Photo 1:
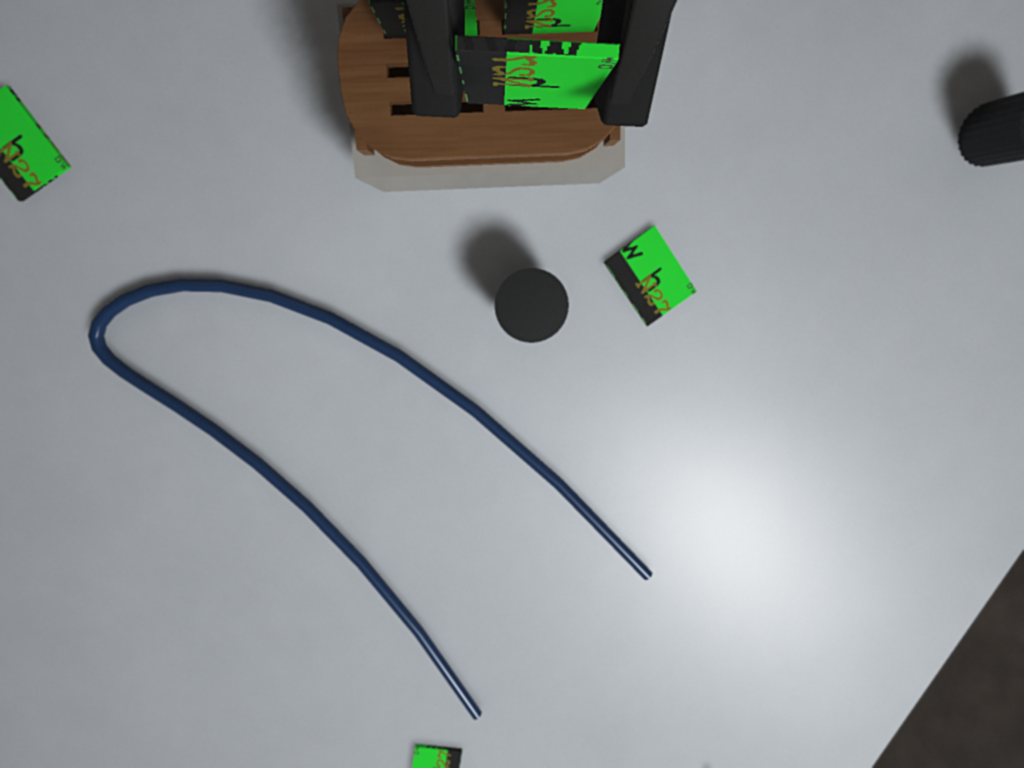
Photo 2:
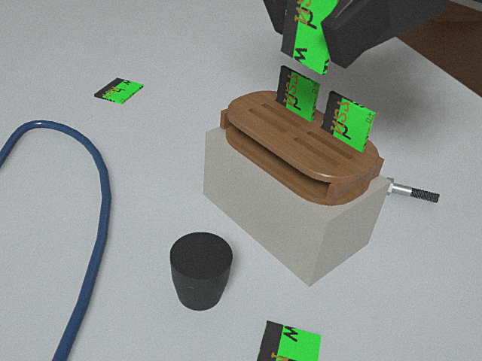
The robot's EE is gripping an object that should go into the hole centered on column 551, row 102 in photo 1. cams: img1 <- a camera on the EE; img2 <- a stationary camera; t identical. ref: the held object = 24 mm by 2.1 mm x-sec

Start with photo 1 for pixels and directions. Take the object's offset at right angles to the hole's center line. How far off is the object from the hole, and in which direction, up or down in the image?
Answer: 9.3 mm down

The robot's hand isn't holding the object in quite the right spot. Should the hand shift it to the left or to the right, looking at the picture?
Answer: It should shift it to the right.

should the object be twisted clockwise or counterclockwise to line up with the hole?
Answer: counterclockwise

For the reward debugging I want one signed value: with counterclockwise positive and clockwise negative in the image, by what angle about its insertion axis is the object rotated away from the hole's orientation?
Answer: -4.6°

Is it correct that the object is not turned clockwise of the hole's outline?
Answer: No
